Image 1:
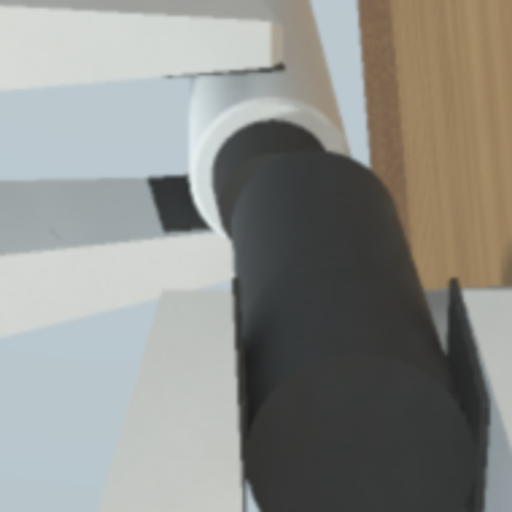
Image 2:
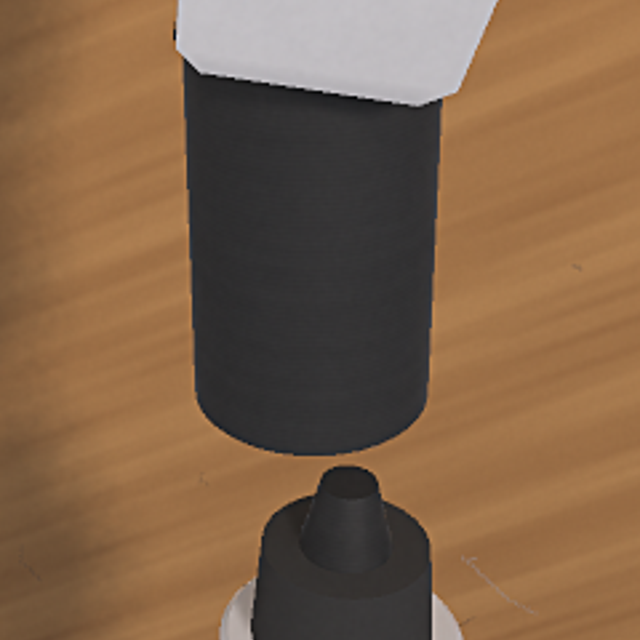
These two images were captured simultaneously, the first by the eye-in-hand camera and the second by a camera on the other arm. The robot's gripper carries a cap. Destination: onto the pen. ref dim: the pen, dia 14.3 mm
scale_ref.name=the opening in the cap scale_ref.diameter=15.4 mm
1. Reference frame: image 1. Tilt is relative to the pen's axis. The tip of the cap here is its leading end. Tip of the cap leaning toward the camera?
No
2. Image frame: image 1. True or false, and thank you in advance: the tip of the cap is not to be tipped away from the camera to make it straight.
True
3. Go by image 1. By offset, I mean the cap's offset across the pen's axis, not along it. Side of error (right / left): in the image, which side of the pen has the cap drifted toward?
Right
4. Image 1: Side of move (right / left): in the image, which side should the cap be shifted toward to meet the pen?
Left
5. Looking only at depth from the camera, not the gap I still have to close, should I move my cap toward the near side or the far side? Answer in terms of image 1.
Toward the far side.
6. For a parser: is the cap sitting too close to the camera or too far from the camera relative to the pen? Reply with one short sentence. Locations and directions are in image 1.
It is too close to the camera.
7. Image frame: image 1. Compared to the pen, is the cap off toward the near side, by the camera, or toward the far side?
Toward the near side, 2.3 mm.
